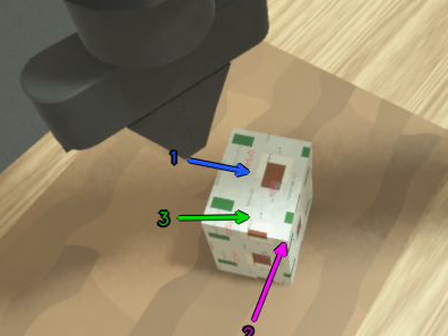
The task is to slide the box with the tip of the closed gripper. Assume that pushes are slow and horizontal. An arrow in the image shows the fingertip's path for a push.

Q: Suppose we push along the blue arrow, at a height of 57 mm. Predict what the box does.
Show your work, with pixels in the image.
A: The push goes from (189, 160) to (246, 171).
In the image, it goes mostly right.
The center of mass is at (263, 208). Projected to the push's height, it's at (262, 204).
The push's line passes above the center of mass.
Pushing right, above the center of mass, turns it clockwise.
Answer: It slides, and turns clockwise by about 25° (seen from above).
